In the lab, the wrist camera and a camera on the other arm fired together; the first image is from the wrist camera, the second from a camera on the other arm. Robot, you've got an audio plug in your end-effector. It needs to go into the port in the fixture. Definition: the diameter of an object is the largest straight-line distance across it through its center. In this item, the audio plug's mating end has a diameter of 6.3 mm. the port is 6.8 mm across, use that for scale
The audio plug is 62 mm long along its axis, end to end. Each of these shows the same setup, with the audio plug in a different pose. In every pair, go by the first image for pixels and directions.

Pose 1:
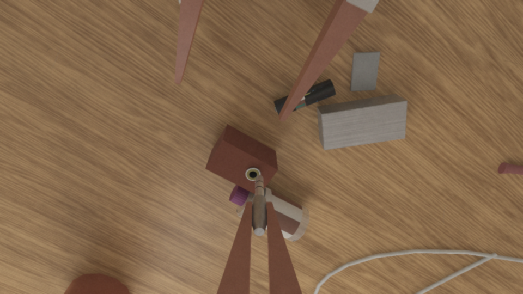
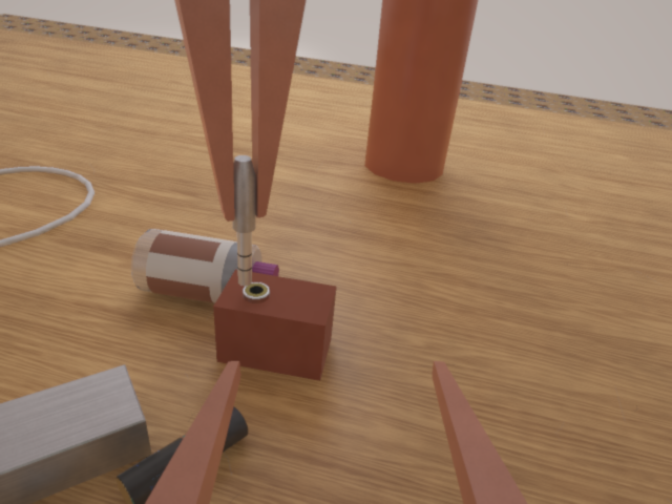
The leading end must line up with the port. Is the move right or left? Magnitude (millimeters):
5 mm left
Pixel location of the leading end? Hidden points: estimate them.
(259, 177)
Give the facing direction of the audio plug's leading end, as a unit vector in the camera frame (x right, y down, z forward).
[0.00, -0.43, 0.90]

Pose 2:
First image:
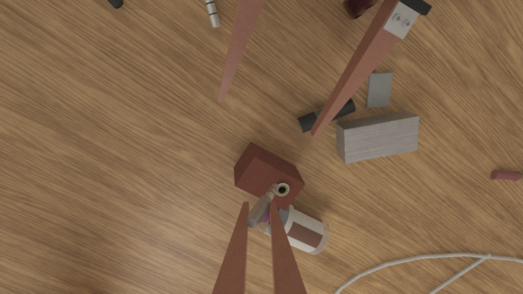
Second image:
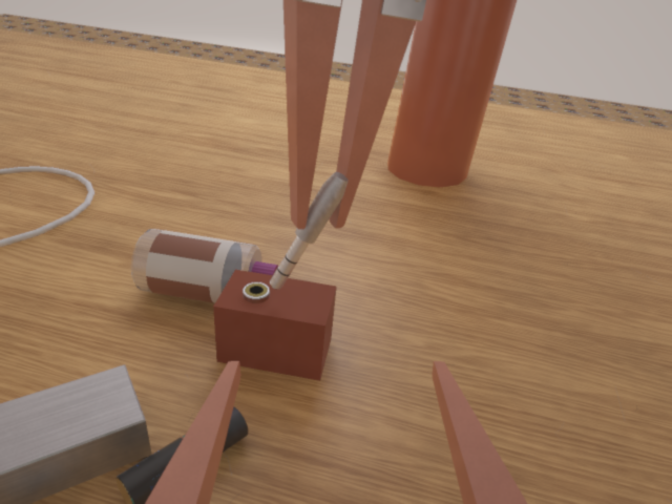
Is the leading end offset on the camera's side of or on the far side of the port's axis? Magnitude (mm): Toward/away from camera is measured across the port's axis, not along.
9 mm to the camera's side
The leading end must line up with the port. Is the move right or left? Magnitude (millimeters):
4 mm right
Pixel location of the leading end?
(275, 186)
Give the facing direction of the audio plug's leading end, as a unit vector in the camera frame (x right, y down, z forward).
[0.29, -0.22, 0.93]

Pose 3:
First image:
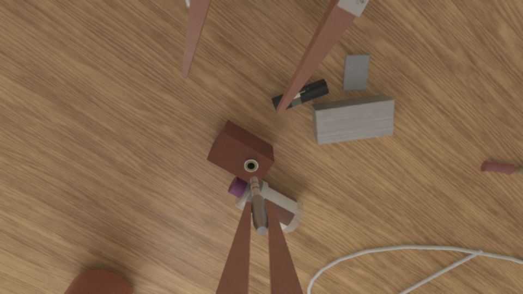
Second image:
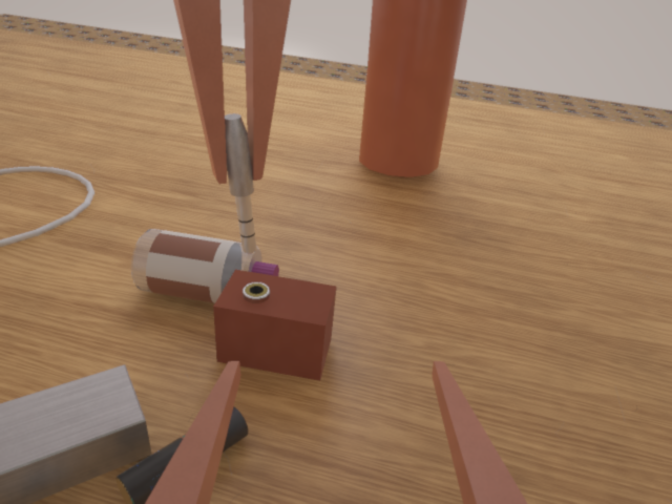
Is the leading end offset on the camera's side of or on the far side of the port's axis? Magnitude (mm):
0 mm
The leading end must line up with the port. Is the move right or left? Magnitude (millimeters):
3 mm left
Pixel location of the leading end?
(253, 179)
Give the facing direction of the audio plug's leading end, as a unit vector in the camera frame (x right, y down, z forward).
[-0.10, -0.39, 0.91]

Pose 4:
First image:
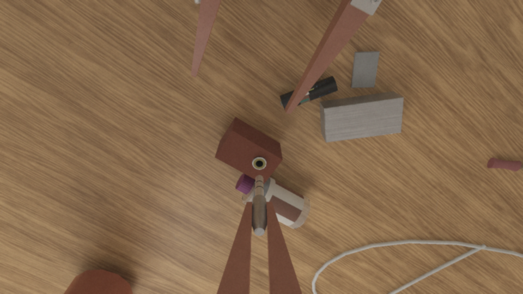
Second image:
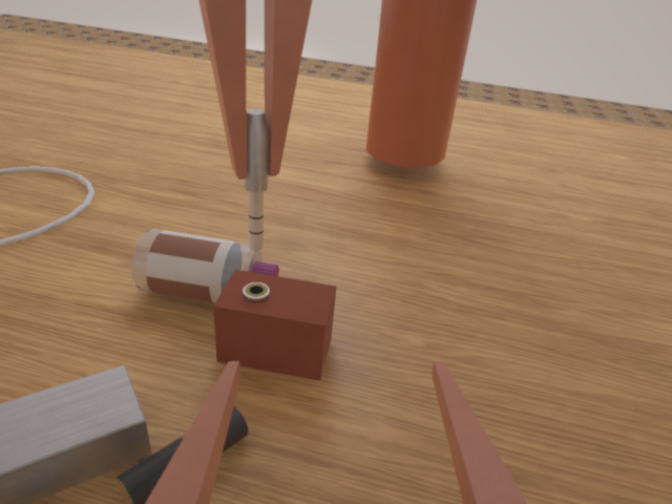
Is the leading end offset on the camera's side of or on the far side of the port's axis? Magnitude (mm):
0 mm
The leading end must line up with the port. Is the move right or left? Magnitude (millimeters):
0 mm
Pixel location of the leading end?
(259, 177)
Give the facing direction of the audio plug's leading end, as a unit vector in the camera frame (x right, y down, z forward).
[0.00, -0.43, 0.90]
